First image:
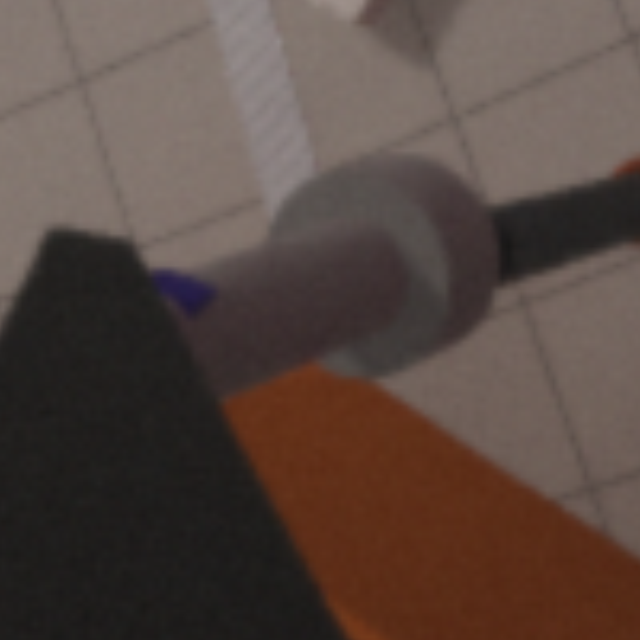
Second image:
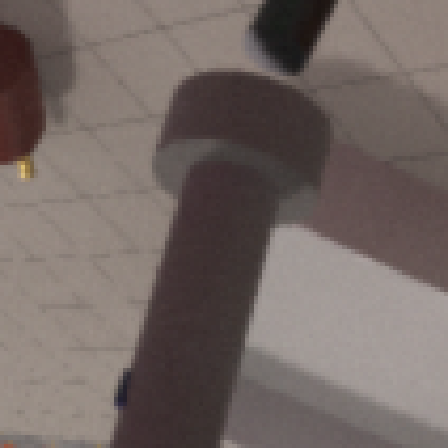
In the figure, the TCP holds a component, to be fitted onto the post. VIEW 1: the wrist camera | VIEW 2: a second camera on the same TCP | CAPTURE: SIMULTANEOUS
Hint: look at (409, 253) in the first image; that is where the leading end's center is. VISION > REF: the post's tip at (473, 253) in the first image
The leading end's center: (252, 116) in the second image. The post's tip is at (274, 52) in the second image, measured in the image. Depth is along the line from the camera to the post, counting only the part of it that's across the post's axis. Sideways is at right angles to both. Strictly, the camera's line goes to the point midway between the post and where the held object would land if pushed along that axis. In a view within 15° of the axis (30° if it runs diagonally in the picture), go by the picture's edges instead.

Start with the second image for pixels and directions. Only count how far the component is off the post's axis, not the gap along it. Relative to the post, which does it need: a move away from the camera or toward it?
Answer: toward
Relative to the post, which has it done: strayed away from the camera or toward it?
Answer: away
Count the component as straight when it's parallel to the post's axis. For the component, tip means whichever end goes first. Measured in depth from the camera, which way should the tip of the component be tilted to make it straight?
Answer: Away from the camera
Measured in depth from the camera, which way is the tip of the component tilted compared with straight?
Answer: Toward the camera
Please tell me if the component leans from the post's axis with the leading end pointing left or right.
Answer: left
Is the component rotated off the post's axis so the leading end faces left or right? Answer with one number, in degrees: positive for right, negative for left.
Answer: -10
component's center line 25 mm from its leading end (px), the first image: (226, 326)
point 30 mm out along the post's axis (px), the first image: (308, 296)
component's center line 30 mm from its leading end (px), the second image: (180, 386)
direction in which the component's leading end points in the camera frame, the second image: [0.14, -0.82, 0.55]
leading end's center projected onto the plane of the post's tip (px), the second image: (275, 70)
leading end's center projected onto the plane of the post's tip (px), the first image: (441, 245)
